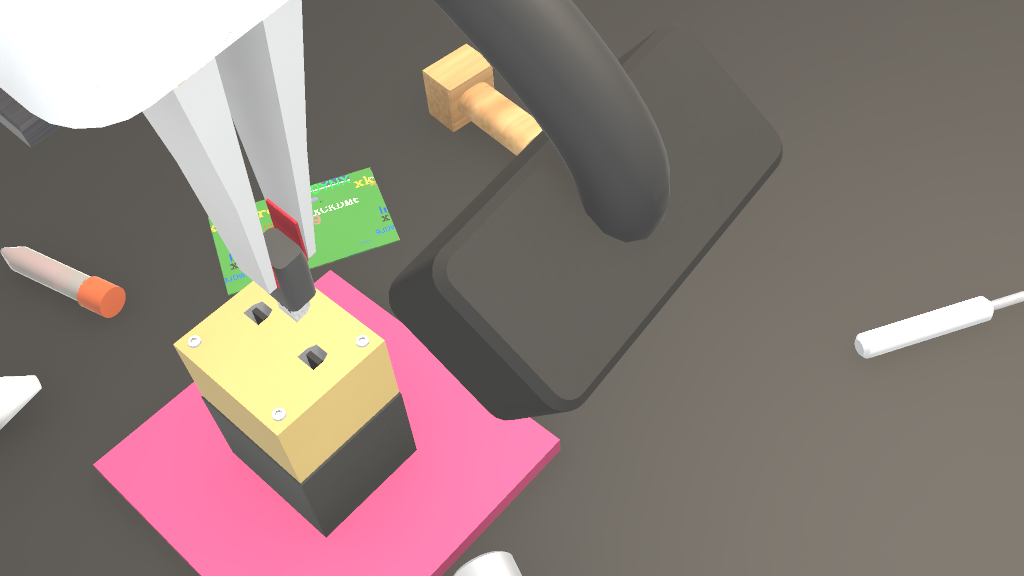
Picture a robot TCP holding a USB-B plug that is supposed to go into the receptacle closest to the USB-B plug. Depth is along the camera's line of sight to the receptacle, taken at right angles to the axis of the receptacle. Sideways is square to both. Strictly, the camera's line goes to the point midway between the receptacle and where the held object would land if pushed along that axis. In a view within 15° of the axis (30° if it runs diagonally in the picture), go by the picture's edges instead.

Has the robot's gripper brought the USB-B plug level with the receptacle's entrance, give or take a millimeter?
No
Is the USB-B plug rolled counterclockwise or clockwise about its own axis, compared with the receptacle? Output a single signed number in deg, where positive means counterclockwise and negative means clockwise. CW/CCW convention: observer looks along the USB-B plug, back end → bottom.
2
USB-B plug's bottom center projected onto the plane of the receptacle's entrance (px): (317, 361)
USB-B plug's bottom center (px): (296, 307)
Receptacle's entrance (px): (313, 356)
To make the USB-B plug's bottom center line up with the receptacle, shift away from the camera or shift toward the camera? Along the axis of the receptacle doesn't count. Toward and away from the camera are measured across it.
Away
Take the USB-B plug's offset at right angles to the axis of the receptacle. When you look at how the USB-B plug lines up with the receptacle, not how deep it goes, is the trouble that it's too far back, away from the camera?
No
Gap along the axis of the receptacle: 31.3 mm
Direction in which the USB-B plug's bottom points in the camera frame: [-0.03, 0.47, 0.88]
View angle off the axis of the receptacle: 37°
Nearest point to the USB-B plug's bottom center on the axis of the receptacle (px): (293, 302)
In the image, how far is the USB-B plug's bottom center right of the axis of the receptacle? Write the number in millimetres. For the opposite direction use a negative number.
0.4
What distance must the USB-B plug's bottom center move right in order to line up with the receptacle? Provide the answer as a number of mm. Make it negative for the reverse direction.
-0.4
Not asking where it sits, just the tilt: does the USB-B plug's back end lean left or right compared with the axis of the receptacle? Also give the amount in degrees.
Right, 1°
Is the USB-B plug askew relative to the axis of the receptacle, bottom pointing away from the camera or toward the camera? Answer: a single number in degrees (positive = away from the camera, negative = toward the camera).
11
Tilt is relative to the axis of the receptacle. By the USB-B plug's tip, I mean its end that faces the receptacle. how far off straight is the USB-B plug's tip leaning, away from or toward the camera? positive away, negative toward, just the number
+11°
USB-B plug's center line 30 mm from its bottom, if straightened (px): (273, 248)
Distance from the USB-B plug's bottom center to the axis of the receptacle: 2.7 mm
